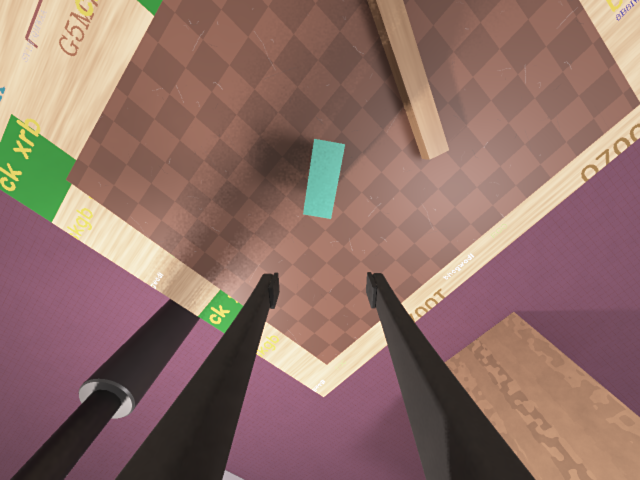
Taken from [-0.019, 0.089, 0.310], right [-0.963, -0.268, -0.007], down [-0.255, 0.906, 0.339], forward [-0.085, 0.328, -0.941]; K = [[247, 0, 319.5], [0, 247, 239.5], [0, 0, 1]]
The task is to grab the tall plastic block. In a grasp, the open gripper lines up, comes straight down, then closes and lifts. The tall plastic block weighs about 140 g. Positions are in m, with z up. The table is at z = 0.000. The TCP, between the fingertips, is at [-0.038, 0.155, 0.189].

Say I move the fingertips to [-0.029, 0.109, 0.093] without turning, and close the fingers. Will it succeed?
Yes
